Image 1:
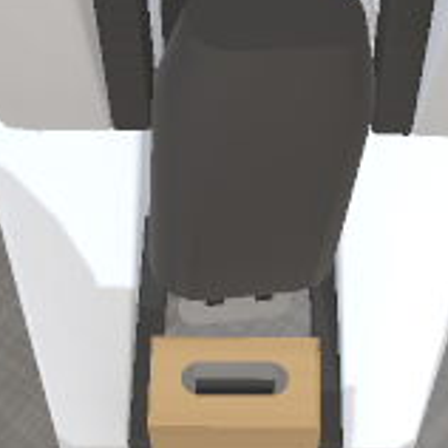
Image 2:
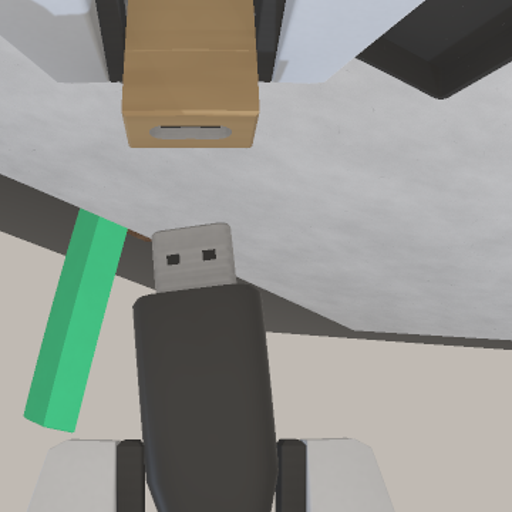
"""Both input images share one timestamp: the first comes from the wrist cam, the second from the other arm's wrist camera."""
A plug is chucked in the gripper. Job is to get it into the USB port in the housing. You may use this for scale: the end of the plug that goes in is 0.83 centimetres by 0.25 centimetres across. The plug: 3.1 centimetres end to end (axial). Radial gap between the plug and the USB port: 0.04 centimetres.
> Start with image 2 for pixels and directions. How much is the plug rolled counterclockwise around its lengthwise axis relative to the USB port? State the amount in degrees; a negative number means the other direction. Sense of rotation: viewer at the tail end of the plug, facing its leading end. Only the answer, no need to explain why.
10
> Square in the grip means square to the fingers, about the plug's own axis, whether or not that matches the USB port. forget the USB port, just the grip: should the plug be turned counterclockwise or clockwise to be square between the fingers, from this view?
clockwise
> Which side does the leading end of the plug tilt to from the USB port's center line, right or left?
left
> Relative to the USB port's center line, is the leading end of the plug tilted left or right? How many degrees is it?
left, 5°
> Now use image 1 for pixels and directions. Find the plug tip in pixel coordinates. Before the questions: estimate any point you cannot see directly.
(233, 308)
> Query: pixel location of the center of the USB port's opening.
(234, 378)
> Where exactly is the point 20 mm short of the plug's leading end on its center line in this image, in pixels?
(258, 139)
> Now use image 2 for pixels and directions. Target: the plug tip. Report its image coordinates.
(190, 229)
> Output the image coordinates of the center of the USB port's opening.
(190, 132)
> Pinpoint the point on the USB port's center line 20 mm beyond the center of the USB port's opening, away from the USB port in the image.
(190, 312)
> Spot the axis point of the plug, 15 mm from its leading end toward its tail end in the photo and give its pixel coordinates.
(203, 374)
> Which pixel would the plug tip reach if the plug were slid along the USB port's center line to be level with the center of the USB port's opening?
(190, 132)
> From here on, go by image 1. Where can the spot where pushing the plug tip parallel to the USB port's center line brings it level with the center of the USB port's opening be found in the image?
(234, 378)
